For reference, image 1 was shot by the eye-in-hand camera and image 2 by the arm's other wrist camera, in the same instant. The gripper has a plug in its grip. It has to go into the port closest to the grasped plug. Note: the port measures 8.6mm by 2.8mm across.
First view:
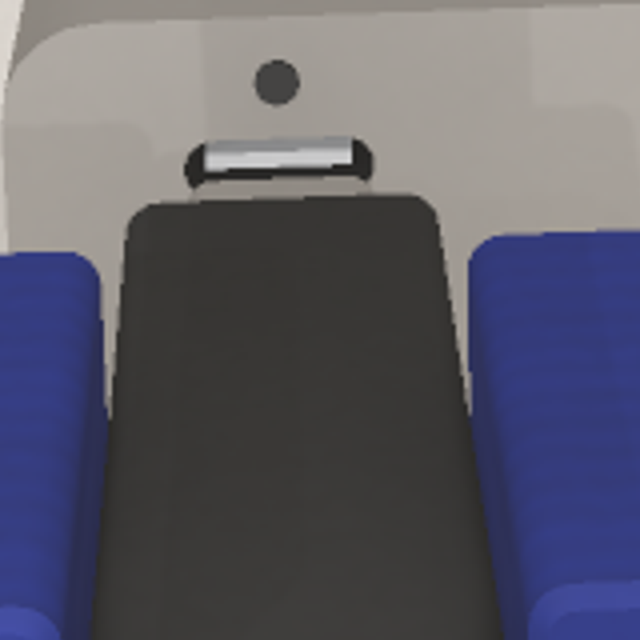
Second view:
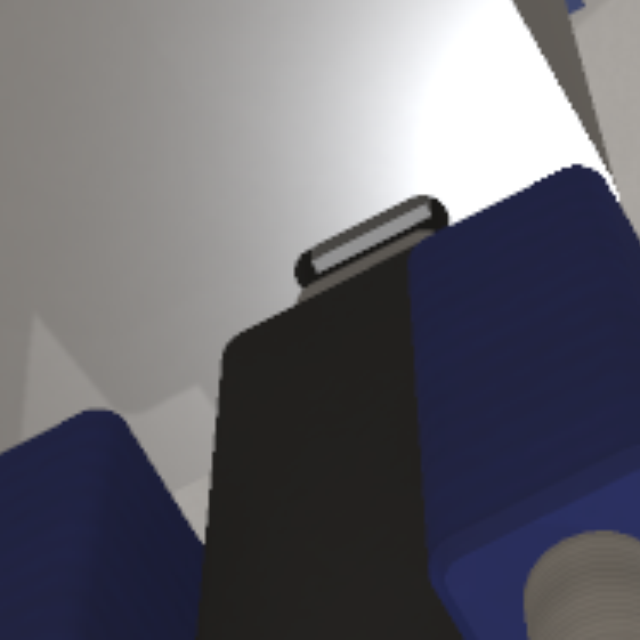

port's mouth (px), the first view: (279, 167)
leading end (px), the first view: (281, 202)
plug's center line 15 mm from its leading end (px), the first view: (287, 391)
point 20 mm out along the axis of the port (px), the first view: (287, 417)
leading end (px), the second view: (372, 277)
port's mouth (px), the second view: (371, 245)
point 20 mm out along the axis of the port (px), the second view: (379, 470)
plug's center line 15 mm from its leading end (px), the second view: (378, 448)
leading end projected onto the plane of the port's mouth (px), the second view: (371, 246)
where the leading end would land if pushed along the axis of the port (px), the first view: (280, 167)
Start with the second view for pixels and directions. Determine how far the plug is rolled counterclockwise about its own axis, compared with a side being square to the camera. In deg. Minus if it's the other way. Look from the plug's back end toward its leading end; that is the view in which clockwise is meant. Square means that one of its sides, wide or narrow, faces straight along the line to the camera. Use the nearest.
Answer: 26.5
